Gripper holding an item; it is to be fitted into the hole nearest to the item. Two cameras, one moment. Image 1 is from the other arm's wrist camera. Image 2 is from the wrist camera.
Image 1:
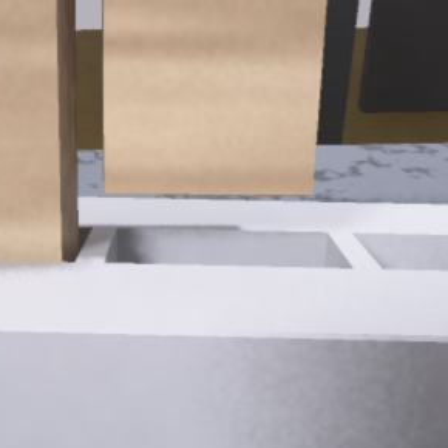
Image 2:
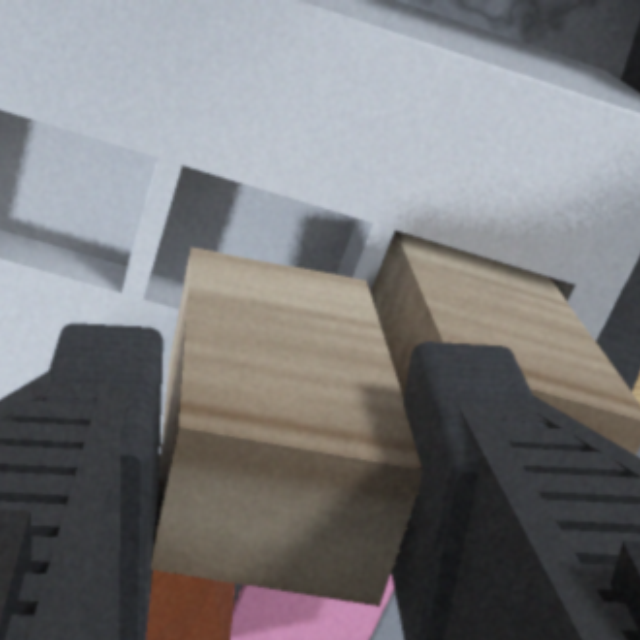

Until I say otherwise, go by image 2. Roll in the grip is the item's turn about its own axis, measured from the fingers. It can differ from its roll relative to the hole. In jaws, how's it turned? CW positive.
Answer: +8°
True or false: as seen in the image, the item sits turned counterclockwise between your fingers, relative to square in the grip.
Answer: False
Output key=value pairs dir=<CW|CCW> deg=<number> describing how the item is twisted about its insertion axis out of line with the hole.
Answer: dir=CCW deg=6
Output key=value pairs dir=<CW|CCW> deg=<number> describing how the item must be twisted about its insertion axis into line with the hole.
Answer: dir=CW deg=6
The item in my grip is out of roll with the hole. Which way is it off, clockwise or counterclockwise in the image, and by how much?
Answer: Counterclockwise, by 6°.
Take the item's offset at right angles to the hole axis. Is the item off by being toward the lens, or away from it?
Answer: Away from the lens, 5.0 mm.
